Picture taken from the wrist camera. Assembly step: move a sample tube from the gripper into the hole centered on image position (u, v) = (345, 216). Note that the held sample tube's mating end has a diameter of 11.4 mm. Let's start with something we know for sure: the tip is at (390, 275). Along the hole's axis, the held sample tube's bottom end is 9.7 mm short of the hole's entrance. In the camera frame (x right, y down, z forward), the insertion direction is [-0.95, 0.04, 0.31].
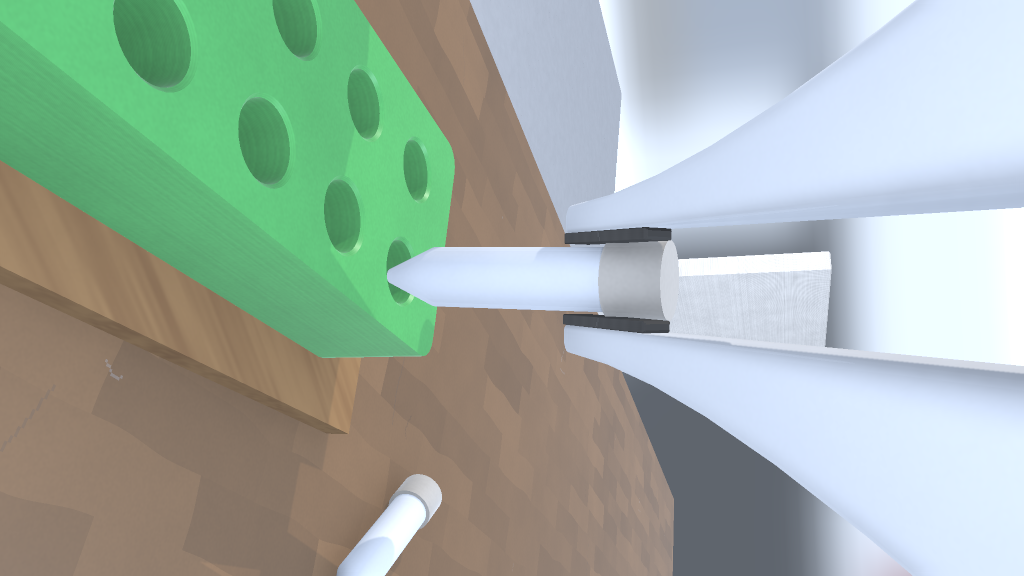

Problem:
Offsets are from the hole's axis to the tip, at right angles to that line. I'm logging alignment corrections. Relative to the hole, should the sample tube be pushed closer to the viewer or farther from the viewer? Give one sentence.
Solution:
It should be pushed farther from the viewer.
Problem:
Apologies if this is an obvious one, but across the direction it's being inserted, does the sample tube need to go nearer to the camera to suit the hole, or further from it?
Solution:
further
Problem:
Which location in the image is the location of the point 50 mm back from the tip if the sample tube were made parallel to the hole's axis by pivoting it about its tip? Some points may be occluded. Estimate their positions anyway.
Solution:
(645, 262)
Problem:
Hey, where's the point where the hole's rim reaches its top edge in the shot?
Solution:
(342, 179)
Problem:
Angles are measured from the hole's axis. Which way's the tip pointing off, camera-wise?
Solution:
Away from the camera.
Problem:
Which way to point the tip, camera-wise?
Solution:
Toward the camera.
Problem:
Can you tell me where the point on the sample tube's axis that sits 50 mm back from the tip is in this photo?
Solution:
(638, 280)
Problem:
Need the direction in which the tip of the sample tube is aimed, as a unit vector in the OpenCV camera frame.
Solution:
[-0.91, -0.02, 0.41]
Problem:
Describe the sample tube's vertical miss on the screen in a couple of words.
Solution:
Too far down
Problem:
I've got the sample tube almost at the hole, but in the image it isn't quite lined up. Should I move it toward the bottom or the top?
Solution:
top
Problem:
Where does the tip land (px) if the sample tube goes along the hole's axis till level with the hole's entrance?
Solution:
(347, 278)
